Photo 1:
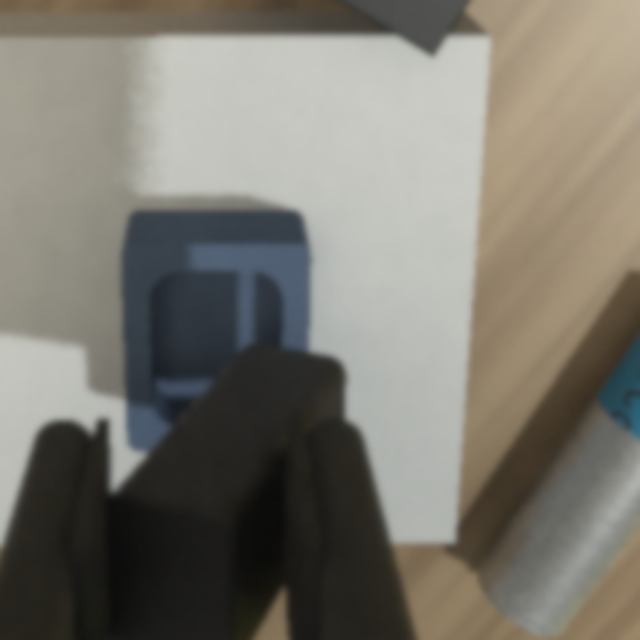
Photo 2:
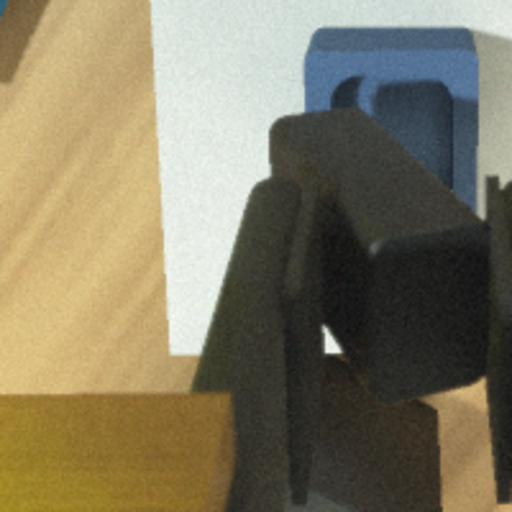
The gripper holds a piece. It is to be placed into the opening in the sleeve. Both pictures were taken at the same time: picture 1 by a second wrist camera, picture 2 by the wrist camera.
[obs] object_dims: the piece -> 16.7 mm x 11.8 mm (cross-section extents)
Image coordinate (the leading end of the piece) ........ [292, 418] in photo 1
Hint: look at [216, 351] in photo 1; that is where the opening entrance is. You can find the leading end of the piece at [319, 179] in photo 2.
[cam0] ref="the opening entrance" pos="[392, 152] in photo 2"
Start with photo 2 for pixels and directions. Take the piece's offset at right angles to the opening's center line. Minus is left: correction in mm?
8.1 mm
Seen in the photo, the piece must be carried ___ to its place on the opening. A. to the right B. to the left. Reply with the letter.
A
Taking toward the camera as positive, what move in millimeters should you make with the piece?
-0.6 mm
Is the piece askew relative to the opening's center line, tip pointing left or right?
Left
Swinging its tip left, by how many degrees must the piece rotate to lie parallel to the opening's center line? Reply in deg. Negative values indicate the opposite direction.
-21.6
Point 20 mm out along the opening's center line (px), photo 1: [217, 438]
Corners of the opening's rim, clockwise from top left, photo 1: [148, 270], [283, 270], [281, 427], [152, 428]
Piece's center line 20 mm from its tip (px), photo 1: [224, 513]
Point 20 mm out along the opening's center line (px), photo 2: [389, 216]
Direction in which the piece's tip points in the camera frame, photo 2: [-0.39, -0.23, 0.89]
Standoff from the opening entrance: 13.1 mm
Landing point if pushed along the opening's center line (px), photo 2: [327, 140]
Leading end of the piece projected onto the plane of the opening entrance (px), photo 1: [285, 363]
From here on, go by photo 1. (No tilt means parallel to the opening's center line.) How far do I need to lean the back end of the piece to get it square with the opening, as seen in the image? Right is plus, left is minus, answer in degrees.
21.5°
